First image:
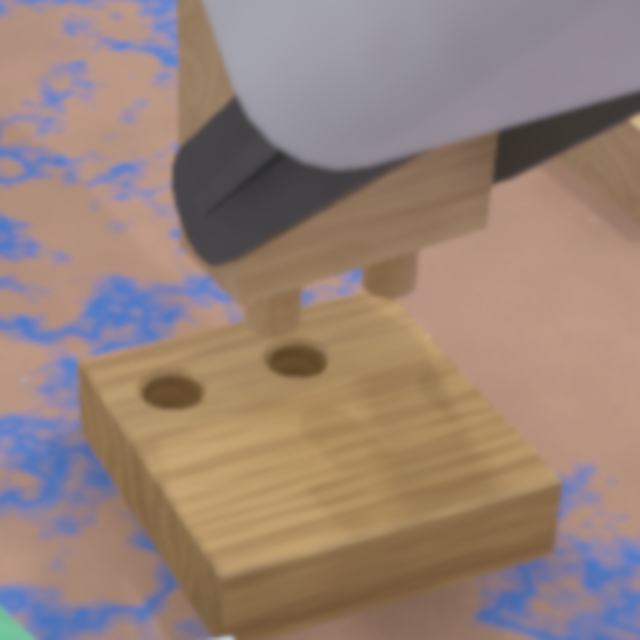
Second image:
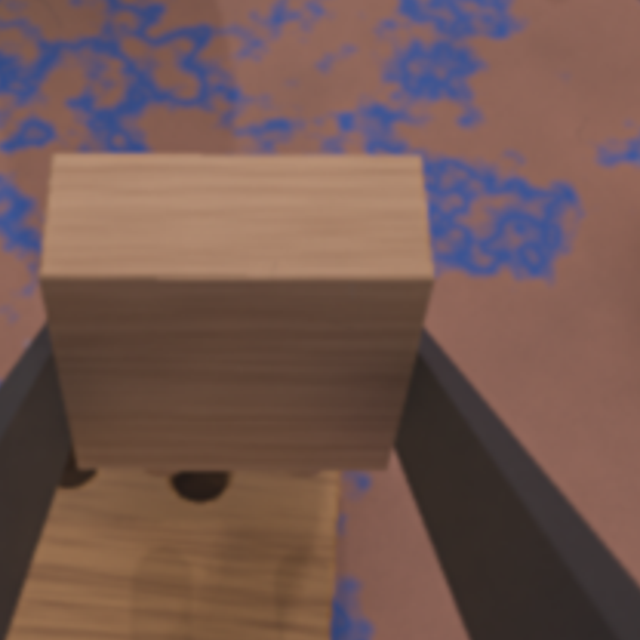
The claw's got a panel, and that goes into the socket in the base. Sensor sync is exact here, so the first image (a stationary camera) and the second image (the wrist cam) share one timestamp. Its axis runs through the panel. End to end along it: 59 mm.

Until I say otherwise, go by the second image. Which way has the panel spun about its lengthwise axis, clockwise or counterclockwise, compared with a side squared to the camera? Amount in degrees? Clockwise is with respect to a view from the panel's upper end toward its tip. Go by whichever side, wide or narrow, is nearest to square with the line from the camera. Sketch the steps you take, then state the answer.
Across its tip, its midline runs from (134, 452) to (329, 453)
Square to the camera, that would run from (134, 450) to (329, 454)
So it's rolled about 1° counterclockwise
Final answer: 1° counterclockwise
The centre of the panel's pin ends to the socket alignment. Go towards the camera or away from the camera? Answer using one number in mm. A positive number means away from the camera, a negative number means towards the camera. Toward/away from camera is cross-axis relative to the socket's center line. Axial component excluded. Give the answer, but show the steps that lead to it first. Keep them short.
The second image: tip at (231, 452), socket at (134, 466)
The first image: tip at (331, 303), socket at (236, 372)
Let g be the gap along the axis, d the offset away from the second image's camera, and s the offset to the right in the second image
s ≈ 15.3 mm
In the second image it looks 0.4 mm out along the axis: 0.47 g + 0.88 d - 0.07 s = 0.4
In the first image it looks 10.8 mm out along the axis: 0.82 g + 0.48 d + 0.31 s = 10.8
Solving: g = 9.3 mm, d = -3.3 mm
Final answer: 3.3
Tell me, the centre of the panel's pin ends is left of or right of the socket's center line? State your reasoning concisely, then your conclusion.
Tip at (231, 452), socket at (134, 466)
Gap along the axis ≈ 9.1 mm
Pushed straight in, it lands at (231, 480)
Its miss has a component of 96.3 px right
Scale that way ≈ 6.31 px/mm
Offset = 96.3 / 6.31 = 15.3 mm
Final answer: right
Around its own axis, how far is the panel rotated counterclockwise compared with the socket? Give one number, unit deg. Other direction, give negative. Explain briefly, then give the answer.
Across its tip, its midline runs from (134, 452) to (329, 453)
Matched to the socket, that would run from (135, 443) to (329, 462)
So it's rolled about 6° counterclockwise
Final answer: 6
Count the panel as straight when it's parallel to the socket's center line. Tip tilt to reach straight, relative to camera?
2° toward the camera.
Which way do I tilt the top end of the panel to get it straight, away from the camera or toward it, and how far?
Away from the camera, 2 degrees
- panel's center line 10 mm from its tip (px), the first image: (333, 248)
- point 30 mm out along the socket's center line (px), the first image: (237, 201)
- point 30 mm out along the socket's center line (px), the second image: (123, 365)
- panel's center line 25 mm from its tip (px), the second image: (233, 368)
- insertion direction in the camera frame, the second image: [0.00, 0.57, 0.82]
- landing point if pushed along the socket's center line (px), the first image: (328, 352)
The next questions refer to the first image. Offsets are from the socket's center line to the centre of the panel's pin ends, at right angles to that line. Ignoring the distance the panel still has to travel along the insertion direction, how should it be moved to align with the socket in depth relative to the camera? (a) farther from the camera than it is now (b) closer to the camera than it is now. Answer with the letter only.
b
